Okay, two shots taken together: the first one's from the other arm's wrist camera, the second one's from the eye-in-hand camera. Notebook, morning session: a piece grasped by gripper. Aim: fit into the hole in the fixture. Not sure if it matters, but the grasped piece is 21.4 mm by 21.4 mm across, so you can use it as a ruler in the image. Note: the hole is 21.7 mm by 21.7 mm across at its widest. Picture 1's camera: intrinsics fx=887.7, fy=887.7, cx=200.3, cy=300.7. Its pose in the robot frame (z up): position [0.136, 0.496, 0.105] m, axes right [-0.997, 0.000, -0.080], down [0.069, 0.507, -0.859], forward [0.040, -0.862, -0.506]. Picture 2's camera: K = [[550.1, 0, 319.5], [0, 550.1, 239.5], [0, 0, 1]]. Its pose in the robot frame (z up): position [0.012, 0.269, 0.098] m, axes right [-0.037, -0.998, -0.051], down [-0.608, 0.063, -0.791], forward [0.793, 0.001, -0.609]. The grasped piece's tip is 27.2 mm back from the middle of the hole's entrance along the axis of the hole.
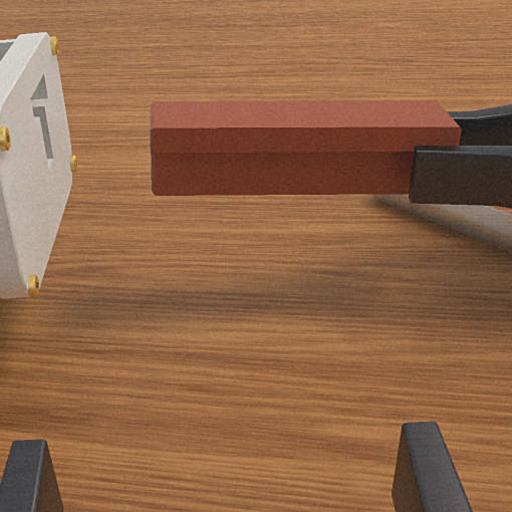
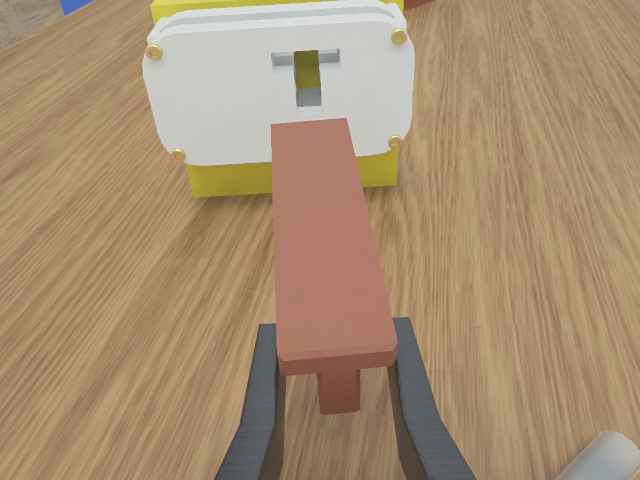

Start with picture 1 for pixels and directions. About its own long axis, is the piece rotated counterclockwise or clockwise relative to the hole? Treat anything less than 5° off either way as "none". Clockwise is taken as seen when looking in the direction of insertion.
none

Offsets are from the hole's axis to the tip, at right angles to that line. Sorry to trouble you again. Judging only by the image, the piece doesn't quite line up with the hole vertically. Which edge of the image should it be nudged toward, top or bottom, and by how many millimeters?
Top, 9.2 mm

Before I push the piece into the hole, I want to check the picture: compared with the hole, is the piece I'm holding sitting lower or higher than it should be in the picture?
lower

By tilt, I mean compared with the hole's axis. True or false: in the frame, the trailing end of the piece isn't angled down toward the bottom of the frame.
False

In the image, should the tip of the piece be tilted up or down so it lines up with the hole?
down

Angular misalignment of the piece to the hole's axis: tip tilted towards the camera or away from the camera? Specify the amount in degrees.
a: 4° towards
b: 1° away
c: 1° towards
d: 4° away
a

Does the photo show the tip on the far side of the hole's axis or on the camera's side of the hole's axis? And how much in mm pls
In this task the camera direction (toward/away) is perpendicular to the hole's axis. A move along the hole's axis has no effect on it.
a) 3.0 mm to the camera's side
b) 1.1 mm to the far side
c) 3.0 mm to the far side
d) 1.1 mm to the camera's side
c
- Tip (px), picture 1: (150, 152)
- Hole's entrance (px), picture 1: (44, 125)
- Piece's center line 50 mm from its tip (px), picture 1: (336, 151)
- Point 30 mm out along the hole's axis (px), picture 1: (157, 117)
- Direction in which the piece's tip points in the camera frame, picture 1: [-1.00, 0.01, -0.04]
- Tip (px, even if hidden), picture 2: (310, 151)
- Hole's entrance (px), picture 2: (307, 84)
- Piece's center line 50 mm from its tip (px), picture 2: (325, 272)
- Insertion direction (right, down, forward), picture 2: [-0.04, -0.61, 0.79]
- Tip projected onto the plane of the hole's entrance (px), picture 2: (308, 112)
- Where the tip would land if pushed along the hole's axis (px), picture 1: (50, 160)

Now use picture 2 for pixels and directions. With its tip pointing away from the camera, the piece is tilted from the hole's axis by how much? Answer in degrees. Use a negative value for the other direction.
-5

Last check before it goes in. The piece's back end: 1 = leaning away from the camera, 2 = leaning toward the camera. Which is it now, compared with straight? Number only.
1
